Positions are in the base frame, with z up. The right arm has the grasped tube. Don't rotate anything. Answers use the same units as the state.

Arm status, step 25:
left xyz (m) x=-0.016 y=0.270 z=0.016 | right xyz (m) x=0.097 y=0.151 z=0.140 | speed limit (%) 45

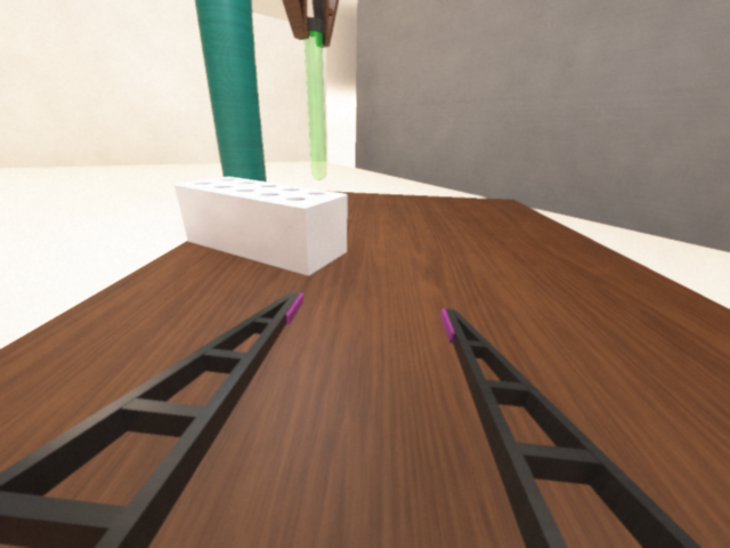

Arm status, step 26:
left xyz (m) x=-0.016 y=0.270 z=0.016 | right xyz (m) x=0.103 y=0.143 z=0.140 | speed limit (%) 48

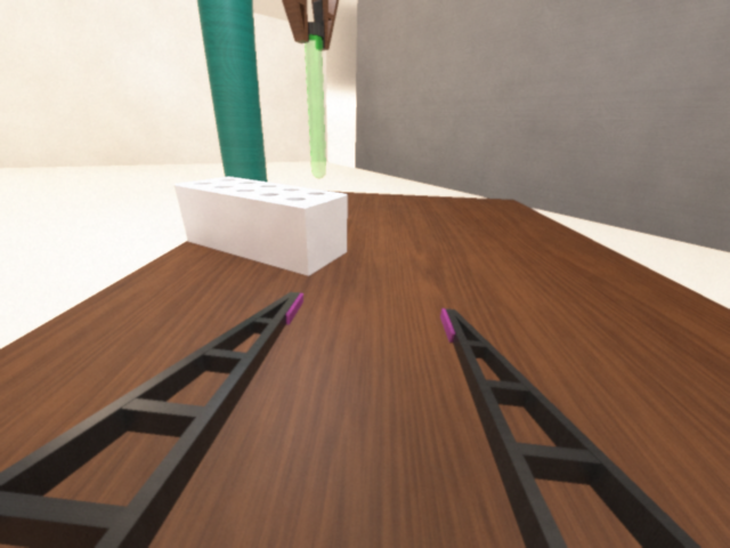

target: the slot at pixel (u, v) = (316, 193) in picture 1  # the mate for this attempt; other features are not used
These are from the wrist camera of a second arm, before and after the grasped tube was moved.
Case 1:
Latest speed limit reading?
48%
